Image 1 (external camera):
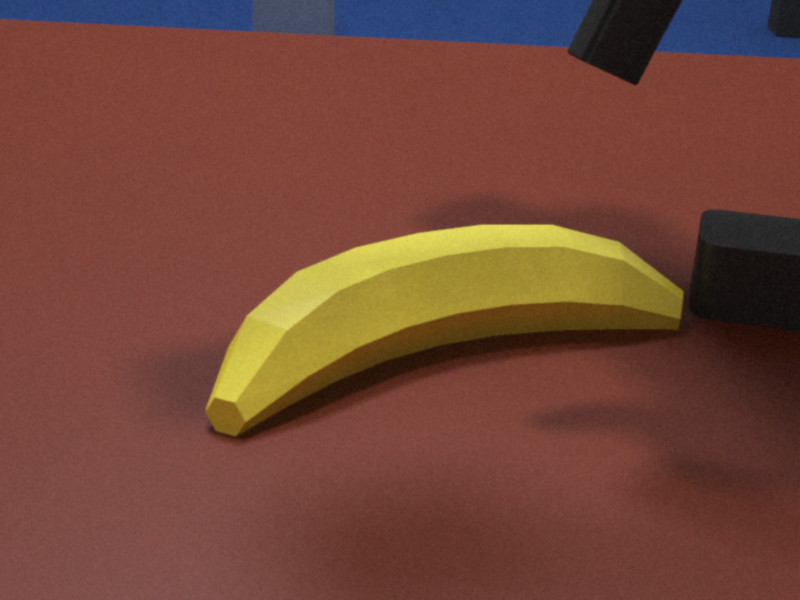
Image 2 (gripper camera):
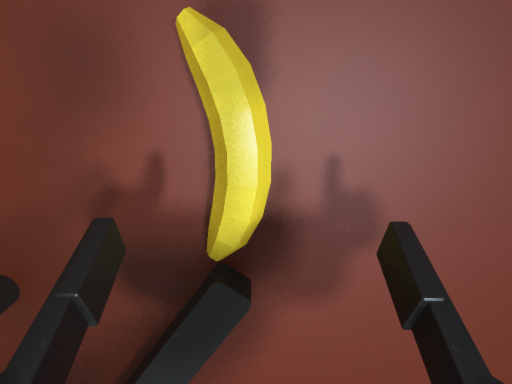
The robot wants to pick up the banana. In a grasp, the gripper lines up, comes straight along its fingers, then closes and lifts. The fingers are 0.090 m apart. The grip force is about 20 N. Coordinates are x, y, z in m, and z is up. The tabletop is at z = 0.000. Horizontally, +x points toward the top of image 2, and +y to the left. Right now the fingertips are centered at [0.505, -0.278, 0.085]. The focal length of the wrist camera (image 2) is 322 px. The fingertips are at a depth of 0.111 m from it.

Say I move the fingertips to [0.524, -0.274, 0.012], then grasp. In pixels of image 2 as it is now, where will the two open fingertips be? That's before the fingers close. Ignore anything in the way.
[162, 148] and [327, 150]

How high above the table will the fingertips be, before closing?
0.012 m

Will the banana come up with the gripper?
Yes.

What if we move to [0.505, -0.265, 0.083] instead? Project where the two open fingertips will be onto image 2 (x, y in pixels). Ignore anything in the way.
[85, 233] and [344, 236]

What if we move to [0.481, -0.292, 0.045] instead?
[189, 246] and [374, 248]

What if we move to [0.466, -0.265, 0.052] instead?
[130, 281] and [319, 283]

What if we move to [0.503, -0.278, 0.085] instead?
[121, 238] and [381, 242]

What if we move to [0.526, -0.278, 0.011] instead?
[170, 143] and [334, 145]

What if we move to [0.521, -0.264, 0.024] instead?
[137, 157] and [313, 160]
